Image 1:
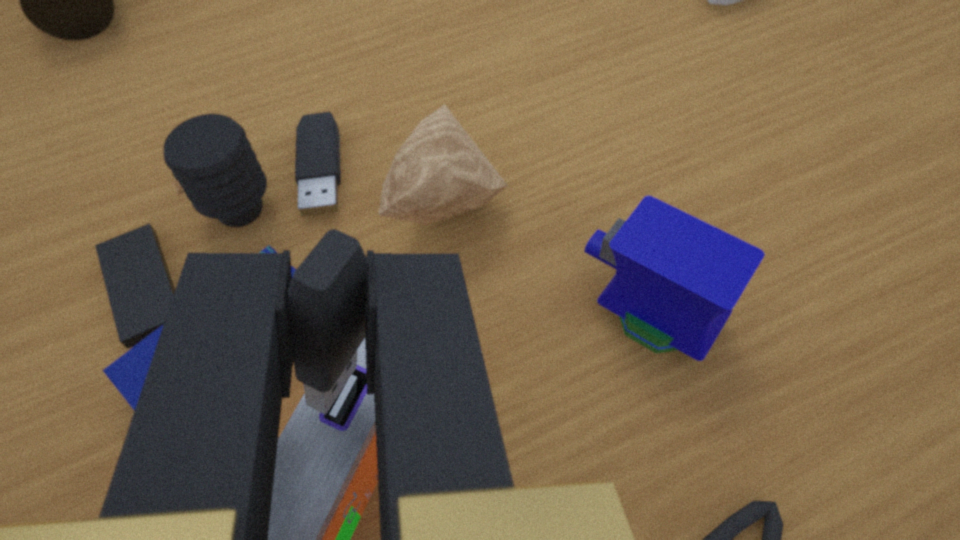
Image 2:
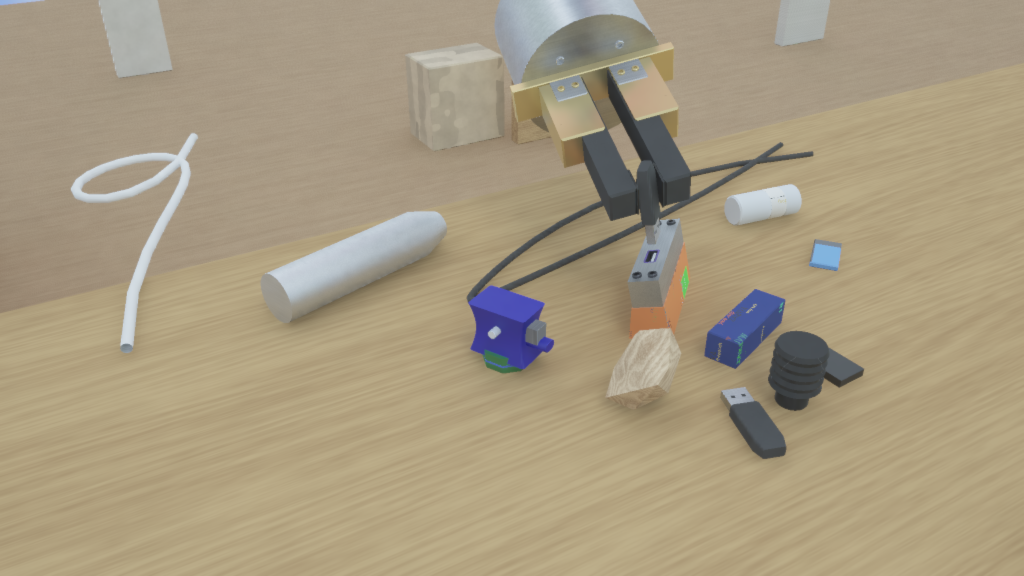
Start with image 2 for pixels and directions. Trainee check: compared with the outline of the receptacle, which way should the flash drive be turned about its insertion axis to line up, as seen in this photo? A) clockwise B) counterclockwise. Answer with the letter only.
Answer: B
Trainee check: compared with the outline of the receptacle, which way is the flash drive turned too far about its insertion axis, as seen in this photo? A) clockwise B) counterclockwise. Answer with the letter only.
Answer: A
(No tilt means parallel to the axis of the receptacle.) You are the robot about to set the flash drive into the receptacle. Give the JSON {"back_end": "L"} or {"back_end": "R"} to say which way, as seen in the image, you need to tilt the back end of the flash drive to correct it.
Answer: {"back_end": "L"}
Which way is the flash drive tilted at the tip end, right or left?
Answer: Left
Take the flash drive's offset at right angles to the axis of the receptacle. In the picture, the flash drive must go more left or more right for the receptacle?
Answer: More left
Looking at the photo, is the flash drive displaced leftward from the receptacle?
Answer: No
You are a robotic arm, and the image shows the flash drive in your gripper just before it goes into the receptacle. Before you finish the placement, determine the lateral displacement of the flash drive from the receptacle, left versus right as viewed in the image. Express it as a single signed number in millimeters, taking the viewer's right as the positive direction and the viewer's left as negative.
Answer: +2.8 mm
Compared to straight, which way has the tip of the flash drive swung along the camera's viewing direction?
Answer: Away from the camera
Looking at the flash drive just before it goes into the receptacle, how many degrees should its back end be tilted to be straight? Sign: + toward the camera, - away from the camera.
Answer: -7.3°
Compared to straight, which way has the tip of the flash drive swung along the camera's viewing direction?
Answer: Away from the camera
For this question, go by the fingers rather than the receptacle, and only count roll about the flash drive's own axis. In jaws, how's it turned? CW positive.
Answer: +30.8°
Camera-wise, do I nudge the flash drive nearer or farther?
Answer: nearer
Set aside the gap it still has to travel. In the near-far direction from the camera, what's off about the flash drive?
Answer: It's too far from the camera.
